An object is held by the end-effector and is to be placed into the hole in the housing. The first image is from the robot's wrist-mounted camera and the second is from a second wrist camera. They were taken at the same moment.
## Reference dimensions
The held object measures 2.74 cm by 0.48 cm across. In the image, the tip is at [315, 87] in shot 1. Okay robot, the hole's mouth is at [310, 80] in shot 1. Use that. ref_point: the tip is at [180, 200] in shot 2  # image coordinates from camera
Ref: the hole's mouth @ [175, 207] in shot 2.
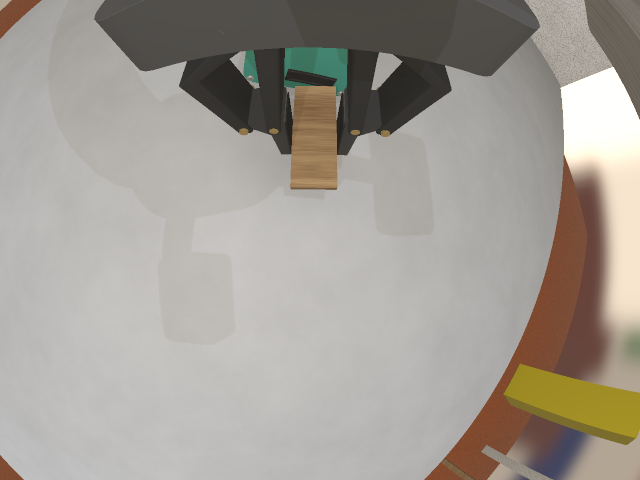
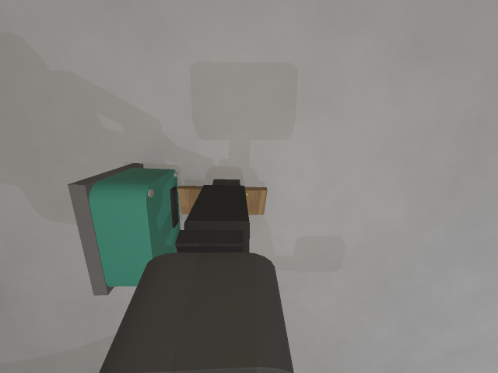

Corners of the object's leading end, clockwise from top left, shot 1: [295, 85], [335, 86], [335, 90], [295, 89]
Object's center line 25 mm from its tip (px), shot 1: [314, 117]
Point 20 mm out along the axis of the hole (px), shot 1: [309, 103]
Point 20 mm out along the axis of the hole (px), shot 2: [199, 207]
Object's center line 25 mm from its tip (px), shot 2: [209, 200]
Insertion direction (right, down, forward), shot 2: [-1.00, -0.03, -0.07]
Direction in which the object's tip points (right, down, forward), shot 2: [-1.00, -0.02, -0.07]
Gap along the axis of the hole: 2.9 mm
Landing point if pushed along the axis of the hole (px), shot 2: [176, 200]
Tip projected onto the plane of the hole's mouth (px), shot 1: [315, 84]

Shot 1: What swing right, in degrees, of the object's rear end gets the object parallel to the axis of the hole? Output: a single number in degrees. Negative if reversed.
0

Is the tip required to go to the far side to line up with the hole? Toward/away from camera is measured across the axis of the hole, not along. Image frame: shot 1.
No

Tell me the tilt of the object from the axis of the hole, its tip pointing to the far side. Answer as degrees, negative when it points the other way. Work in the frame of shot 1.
0

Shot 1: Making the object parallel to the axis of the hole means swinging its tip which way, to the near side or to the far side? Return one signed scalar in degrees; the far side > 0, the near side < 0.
0

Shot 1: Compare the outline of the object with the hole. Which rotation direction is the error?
Counterclockwise

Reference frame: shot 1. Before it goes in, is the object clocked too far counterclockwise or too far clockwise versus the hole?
counterclockwise

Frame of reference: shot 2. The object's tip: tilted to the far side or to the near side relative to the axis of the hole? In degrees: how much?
0°

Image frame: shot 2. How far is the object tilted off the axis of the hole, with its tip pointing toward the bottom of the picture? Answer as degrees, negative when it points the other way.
1
